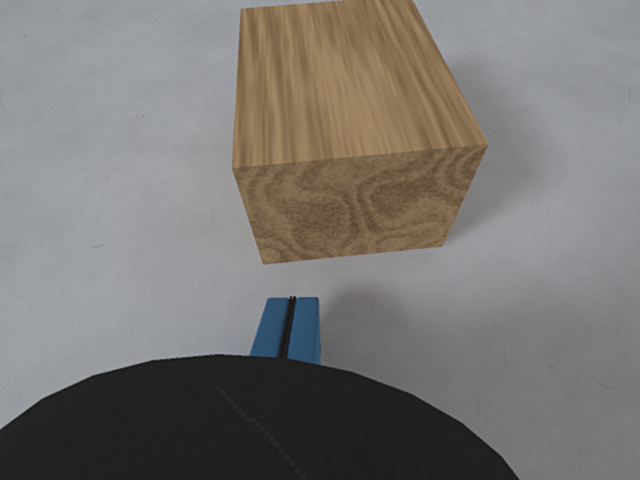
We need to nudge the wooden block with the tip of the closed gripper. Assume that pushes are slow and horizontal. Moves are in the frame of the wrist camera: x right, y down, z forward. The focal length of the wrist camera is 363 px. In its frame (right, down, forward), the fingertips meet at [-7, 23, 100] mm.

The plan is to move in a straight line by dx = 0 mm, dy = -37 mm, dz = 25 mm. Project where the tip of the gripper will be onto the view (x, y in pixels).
[299, 199]

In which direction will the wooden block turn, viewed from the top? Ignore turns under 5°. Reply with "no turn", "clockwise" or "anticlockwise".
clockwise
